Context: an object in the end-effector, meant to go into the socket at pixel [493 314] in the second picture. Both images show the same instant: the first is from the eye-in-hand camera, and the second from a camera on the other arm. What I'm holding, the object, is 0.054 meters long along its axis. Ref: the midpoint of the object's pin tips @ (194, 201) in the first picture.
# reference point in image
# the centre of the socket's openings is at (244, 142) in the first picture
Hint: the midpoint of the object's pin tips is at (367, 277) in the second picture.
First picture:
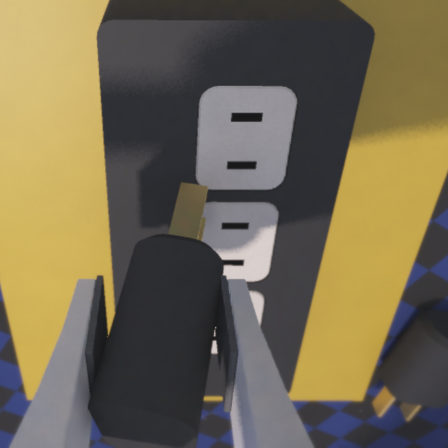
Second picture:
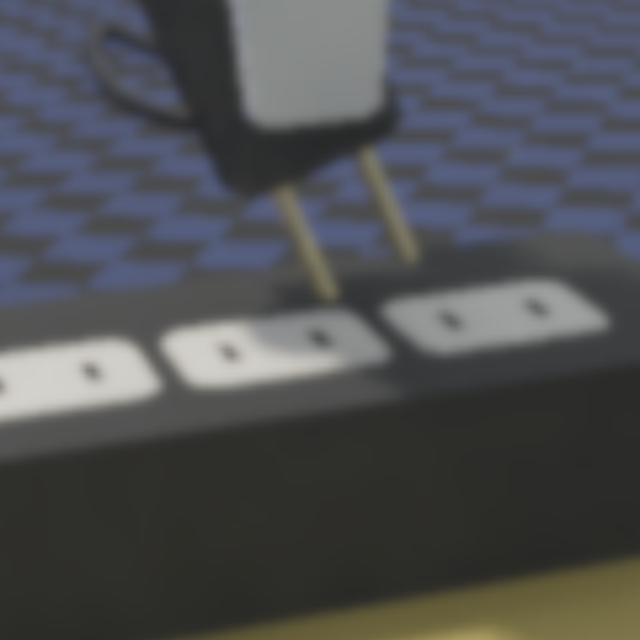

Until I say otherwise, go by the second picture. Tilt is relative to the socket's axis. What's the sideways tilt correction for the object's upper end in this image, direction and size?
Right, 22°

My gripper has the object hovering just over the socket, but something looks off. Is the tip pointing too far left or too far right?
Too far right.

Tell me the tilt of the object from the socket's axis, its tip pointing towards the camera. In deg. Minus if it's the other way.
6

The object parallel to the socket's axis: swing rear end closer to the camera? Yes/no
Yes

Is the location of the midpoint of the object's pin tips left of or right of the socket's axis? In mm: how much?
Left, 17 mm

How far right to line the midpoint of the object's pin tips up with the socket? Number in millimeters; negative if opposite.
17

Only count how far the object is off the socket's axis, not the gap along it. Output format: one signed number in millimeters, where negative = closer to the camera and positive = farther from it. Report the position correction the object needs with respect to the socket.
-6

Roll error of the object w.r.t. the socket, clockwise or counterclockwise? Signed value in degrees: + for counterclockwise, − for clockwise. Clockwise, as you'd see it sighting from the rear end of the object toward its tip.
0
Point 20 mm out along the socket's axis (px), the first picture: (258, 189)
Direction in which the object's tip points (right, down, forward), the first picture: [0.21, -0.77, 0.61]
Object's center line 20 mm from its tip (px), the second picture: (310, 147)
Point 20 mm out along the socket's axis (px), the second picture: (491, 173)
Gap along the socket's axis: 4 mm
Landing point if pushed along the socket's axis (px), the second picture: (368, 303)
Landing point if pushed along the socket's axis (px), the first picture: (193, 192)

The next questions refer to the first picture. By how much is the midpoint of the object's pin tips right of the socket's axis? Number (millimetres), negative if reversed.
-14

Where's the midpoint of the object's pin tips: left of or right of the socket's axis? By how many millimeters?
Left, 14 mm
